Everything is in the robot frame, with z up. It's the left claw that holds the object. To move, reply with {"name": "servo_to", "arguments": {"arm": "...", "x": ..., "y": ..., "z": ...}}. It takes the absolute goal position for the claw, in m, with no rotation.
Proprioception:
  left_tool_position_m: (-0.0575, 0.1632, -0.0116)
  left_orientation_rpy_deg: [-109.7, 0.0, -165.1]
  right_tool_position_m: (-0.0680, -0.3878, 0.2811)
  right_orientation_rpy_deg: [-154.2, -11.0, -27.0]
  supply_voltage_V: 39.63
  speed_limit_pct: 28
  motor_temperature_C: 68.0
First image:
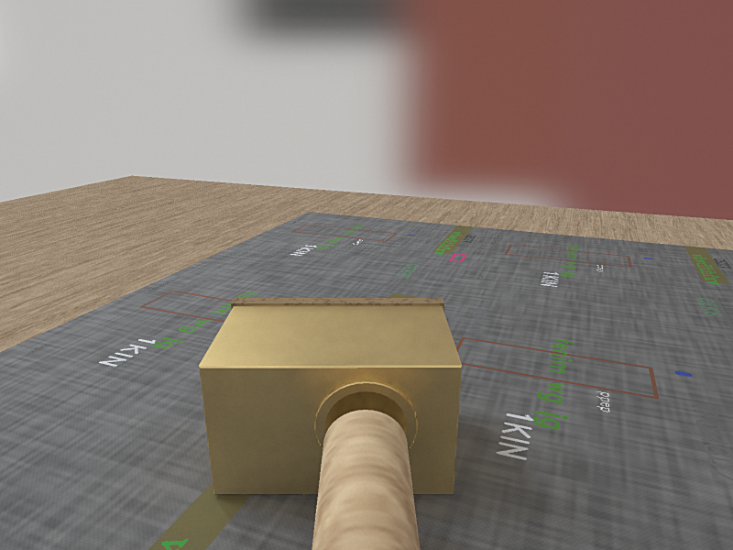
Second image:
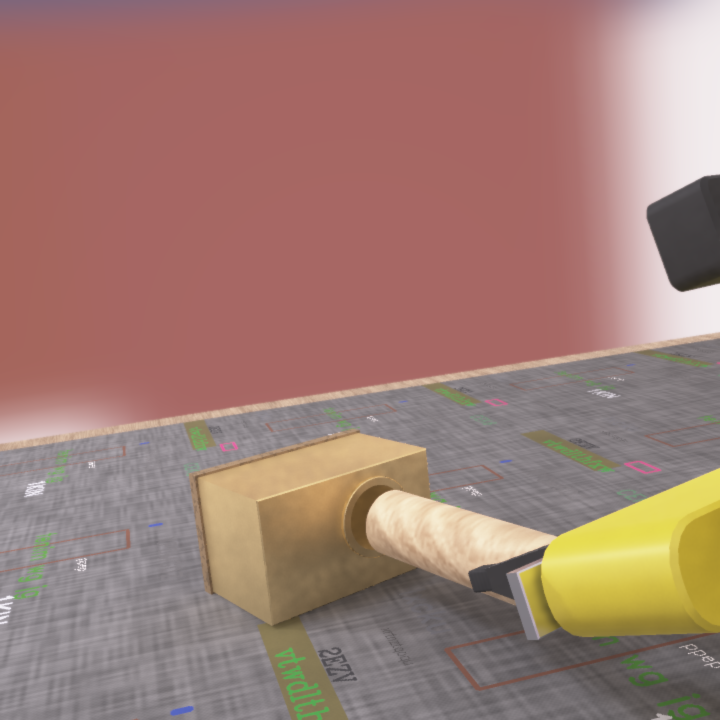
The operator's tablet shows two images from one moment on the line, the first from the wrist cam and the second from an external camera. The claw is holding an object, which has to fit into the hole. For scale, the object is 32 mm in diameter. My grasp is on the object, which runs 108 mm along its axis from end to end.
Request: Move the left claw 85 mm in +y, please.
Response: {"name": "servo_to", "arguments": {"arm": "left", "x": -0.0575, "y": 0.2482, "z": -0.0116}}
